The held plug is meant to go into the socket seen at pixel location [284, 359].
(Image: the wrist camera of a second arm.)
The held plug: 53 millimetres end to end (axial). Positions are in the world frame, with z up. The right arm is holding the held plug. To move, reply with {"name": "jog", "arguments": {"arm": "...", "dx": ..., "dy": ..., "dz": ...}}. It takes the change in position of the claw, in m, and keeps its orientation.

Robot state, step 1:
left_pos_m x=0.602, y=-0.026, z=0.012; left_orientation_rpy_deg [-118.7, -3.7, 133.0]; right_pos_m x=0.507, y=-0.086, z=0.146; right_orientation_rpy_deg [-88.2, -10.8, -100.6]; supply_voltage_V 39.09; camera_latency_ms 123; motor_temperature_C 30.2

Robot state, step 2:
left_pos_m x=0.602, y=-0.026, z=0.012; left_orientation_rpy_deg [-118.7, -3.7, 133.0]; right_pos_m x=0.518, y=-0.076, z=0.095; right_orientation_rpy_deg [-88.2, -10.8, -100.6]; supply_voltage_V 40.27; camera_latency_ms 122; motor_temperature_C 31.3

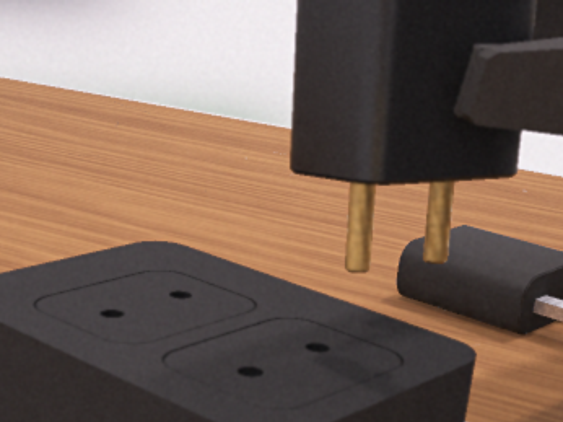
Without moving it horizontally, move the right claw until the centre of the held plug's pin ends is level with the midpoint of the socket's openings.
{"name": "jog", "arguments": {"arm": "right", "dx": 0.000, "dy": 0.000, "dz": -0.020}}
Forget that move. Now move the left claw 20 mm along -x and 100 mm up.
{"name": "jog", "arguments": {"arm": "left", "dx": -0.020, "dy": 0.000, "dz": 0.100}}
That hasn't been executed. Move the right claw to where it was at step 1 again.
{"name": "jog", "arguments": {"arm": "right", "dx": -0.011, "dy": -0.010, "dz": 0.051}}
